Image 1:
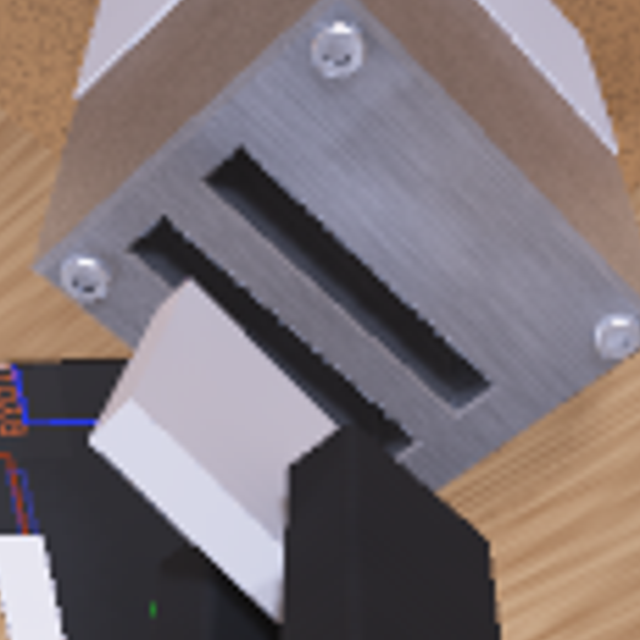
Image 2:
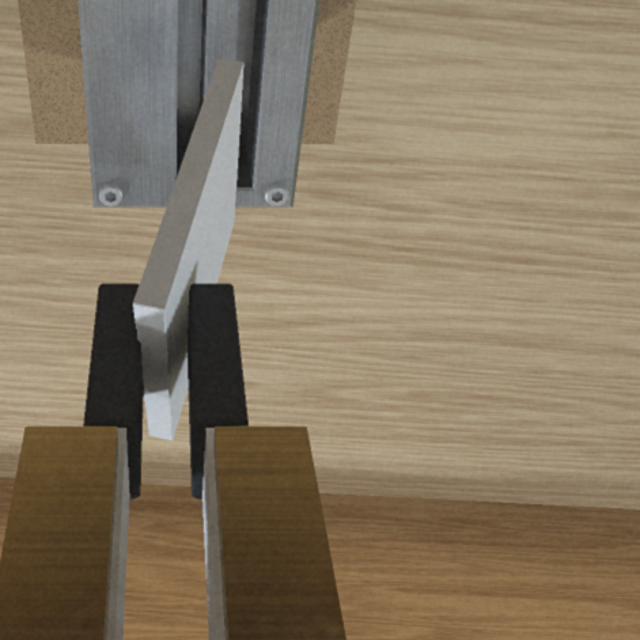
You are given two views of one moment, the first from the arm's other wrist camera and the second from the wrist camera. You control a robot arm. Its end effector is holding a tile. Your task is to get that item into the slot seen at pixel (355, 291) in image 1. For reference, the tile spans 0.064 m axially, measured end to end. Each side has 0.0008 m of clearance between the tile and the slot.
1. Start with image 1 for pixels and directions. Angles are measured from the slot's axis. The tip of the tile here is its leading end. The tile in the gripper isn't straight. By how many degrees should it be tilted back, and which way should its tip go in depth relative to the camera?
21°, tip toward the camera
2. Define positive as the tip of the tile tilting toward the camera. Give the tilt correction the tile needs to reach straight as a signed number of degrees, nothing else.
21
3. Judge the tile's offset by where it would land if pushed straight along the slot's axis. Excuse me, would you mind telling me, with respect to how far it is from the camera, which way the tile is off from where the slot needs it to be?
Too far from the camera
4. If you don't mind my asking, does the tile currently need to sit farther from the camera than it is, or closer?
closer
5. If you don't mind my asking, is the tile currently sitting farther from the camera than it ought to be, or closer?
farther
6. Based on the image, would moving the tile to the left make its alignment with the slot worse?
Yes
